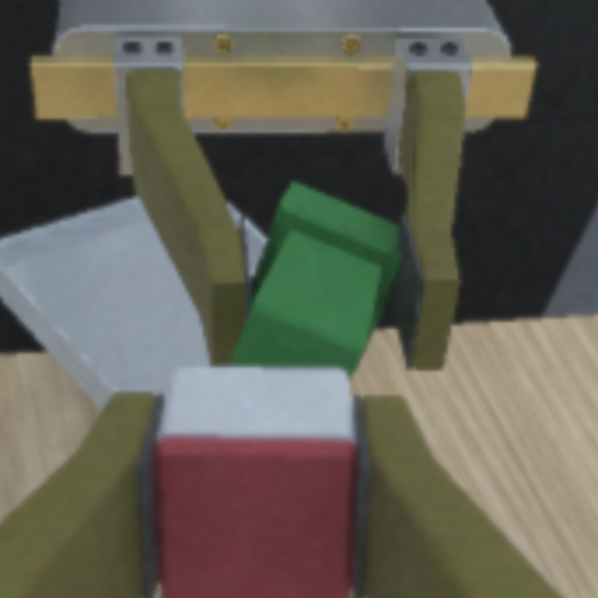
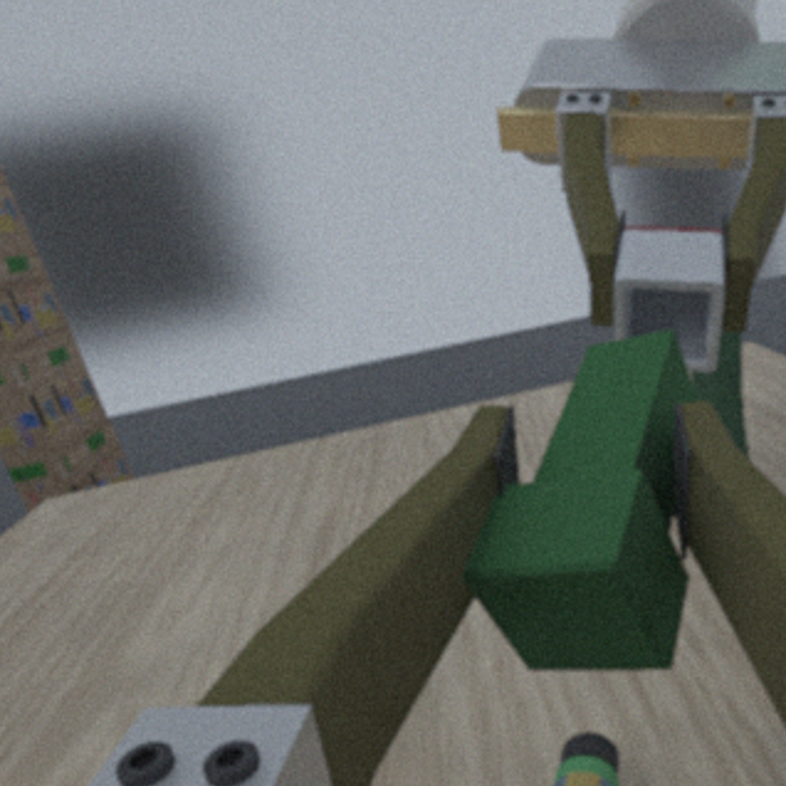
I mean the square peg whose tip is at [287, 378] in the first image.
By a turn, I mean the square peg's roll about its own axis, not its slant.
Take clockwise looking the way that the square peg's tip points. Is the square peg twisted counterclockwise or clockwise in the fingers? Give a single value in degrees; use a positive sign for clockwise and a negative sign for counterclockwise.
-20
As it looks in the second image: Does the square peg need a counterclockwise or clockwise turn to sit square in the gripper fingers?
clockwise
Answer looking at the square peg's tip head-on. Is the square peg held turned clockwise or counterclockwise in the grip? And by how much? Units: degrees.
clockwise, 20°
